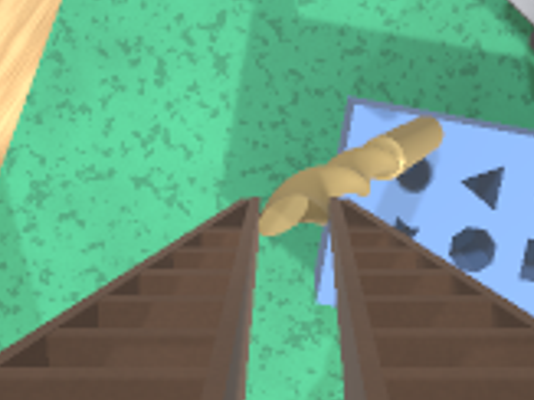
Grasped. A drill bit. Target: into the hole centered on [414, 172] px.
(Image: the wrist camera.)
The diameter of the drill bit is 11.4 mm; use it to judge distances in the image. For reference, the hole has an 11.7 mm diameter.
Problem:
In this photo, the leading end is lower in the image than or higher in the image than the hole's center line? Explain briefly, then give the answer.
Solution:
Leading end at x=425, y=133, hole at x=414, y=172
Gap along the axis ≈ 8.8 mm
Pushed straight in, it lands at x=421, y=130
Its miss has a component of 42.7 px up in the image
Scale that way ≈ 3.05 px/mm
Offset = 42.7 / 3.05 = 14.0 mm
Answer: Higher
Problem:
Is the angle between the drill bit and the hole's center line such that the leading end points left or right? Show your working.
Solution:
Leading end at x=425, y=133
50 mm back along its center line: x=385, y=156
If it were straight, that would be at x=457, y=158
The difference has a component of 69.7 px left
At about 3.94 px/mm, that's 69.7 / 3.94 = 17.7 mm
Its back end leans asin(17.7 / 50) = 21° that way, so its leading end points right
Answer: Right
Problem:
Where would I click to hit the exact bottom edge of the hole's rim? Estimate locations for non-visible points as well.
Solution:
x=413, y=190
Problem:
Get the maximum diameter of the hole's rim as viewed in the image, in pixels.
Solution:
36 px
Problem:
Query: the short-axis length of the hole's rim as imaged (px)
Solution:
35 px
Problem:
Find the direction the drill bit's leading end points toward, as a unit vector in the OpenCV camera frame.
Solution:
[0.35, -0.13, 0.93]
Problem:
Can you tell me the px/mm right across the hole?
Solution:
3.1
